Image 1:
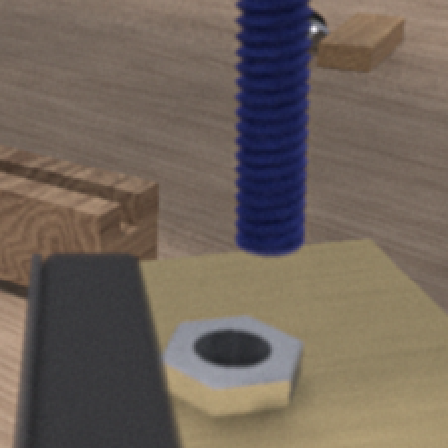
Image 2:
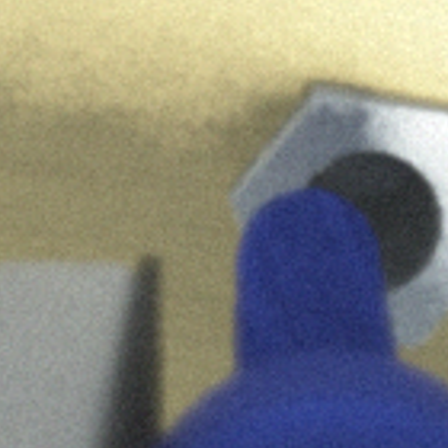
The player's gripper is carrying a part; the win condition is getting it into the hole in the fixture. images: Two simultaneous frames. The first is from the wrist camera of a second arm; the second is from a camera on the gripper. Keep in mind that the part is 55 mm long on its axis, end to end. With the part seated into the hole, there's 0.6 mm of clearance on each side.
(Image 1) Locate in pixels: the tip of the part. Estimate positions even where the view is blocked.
[269, 243]
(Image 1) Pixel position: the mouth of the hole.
[232, 348]
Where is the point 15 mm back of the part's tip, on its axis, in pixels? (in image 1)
[272, 113]
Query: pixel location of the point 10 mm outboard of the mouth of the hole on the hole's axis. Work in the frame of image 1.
[236, 271]
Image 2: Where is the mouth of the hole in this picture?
[369, 222]
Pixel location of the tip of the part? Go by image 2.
[306, 254]
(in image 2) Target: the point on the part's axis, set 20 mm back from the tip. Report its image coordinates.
[314, 347]
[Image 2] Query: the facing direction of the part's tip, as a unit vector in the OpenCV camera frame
[-0.01, -0.30, 0.95]
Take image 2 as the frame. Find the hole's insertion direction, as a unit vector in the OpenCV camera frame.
[0.03, -0.28, 0.96]
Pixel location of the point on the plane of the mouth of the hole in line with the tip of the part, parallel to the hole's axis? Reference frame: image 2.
[310, 210]
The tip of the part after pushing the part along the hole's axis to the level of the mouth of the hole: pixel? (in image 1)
[262, 345]
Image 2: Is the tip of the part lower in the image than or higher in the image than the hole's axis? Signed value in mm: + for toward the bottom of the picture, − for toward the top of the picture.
-0.8
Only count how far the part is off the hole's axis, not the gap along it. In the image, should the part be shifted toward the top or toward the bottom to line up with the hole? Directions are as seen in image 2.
Toward the bottom
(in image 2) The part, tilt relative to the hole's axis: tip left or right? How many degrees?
2° left
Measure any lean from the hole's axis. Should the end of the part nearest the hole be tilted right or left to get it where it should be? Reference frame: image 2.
right
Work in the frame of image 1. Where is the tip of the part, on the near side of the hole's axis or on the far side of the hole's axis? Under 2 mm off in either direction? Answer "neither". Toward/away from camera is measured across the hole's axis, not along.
neither
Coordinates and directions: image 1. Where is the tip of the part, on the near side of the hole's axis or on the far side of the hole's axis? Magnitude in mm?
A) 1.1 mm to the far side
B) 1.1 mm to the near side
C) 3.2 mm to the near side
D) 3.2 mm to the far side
A
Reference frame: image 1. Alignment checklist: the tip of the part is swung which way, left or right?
right
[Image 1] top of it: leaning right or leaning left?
left
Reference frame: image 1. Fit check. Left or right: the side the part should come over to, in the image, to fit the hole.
Left
